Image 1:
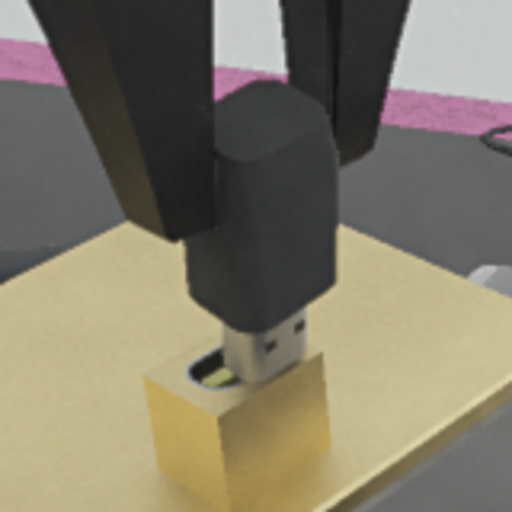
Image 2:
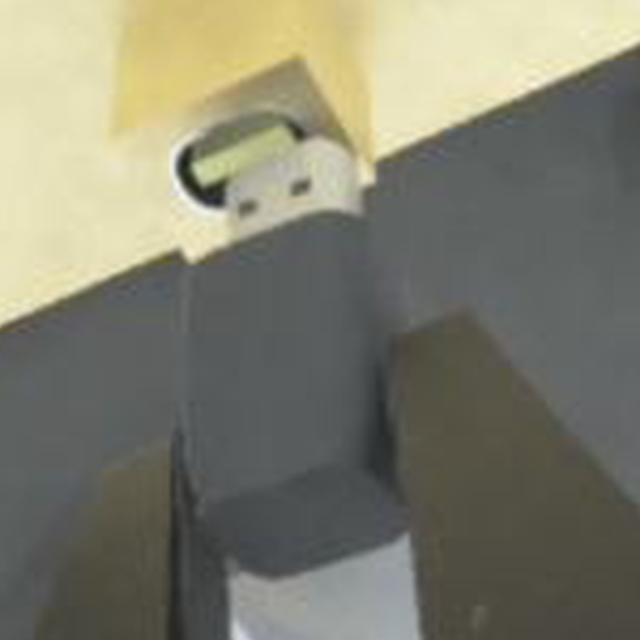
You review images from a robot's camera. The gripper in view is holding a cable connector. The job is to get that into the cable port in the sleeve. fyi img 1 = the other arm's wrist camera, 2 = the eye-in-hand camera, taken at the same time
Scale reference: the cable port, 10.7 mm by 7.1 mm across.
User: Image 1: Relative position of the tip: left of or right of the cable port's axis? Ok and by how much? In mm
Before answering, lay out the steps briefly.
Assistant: Tip at (266, 353), cable port at (233, 362)
Gap along the axis ≈ 0.9 mm
Pushed straight in, it lands at (266, 360)
Its miss has a component of 34.0 px right
Scale that way ≈ 8.68 px/mm
Offset = 34.0 / 8.68 = 3.9 mm
Final answer: 3.9 mm right

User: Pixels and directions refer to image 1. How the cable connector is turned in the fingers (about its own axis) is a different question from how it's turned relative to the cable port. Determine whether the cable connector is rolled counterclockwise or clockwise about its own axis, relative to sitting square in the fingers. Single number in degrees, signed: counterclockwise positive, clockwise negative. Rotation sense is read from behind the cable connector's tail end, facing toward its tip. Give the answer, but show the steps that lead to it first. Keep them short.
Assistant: Across its tip, its midline runs from (233, 375) to (297, 331)
Square in the fingers, that would run from (233, 375) to (298, 332)
So it's rolled about 1° counterclockwise
Final answer: 1

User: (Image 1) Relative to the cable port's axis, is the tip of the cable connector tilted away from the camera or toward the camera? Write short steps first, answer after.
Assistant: Tip at (266, 353)
30 mm back along its center line: (257, 144)
If it were straight, that would be at (238, 117)
The difference has a component of 23.4 px toward the camera
At about 4.28 px/mm, that's 23.4 / 4.28 = 5.5 mm
Its tail end leans asin(5.5 / 30) = 11° that way, so its tip points away from the camera
Final answer: Away

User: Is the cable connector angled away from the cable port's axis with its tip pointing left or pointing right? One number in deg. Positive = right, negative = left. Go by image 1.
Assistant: -3
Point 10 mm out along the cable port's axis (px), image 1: (223, 289)
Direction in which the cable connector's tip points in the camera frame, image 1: [-0.02, 0.72, 0.70]
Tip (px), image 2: (292, 178)
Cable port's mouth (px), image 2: (243, 161)
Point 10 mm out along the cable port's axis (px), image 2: (243, 236)
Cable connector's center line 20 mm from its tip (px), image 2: (299, 376)
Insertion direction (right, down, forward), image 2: [0.00, -0.68, 0.74]
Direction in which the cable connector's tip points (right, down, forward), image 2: [-0.02, -0.80, 0.60]
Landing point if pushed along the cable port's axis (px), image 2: (292, 171)
